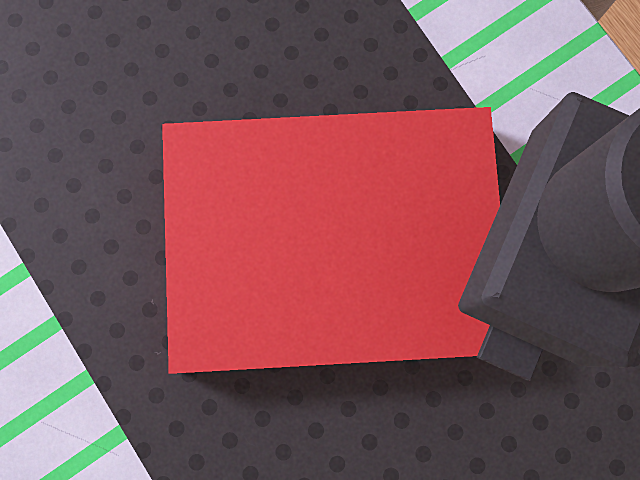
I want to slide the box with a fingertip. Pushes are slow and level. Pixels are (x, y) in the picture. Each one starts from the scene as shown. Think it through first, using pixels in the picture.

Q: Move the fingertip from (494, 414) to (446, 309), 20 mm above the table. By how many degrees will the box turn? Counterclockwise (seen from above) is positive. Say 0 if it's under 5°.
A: Center of mass: (333, 240)
Looking along the push, its line passes 40 mm right of the center of mass.
Pushing on the right turns it counterclockwise.
Answer: 15

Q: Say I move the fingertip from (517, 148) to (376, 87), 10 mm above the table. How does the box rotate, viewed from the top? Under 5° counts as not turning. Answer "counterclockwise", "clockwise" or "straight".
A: Center of mass: (333, 240)
Looking along the push, its line passes 90 mm right of the center of mass.
Pushing on the right turns it counterclockwise.
Answer: counterclockwise

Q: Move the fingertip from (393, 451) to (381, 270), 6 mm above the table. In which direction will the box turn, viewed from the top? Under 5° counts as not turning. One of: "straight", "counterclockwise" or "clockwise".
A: Center of mass: (333, 240)
Looking along the push, its line passes 25 mm right of the center of mass.
Pushing on the right turns it counterclockwise.
Answer: counterclockwise

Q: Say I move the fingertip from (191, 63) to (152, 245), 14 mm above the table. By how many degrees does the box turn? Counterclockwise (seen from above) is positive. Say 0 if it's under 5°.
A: Center of mass: (333, 240)
Looking along the push, its line passes 95 mm right of the center of mass.
Pushing on the right turns it counterclockwise.
Answer: 30
